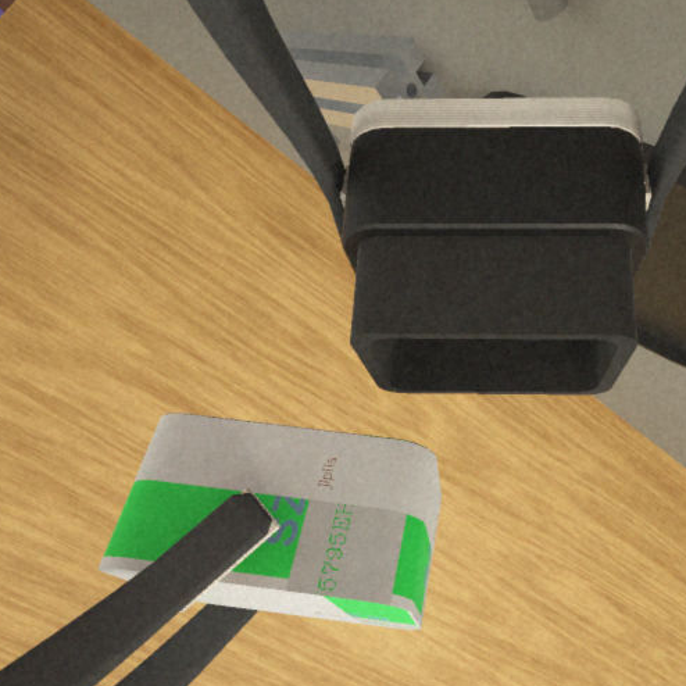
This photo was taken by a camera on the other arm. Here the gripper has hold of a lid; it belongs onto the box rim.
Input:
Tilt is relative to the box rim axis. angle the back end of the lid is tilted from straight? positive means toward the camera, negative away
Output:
+10°

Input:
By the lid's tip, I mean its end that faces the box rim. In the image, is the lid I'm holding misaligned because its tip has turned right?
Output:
Yes

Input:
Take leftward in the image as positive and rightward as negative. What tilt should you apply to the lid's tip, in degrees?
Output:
7°

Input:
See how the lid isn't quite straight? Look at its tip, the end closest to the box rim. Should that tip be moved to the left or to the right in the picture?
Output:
Left

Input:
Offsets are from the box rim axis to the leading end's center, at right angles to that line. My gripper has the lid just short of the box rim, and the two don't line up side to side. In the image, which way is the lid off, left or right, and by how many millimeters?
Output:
Left, 35.9 mm

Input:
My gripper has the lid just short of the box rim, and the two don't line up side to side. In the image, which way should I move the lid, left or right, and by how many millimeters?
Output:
Right, 35.9 mm

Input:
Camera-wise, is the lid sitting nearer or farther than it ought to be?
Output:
farther
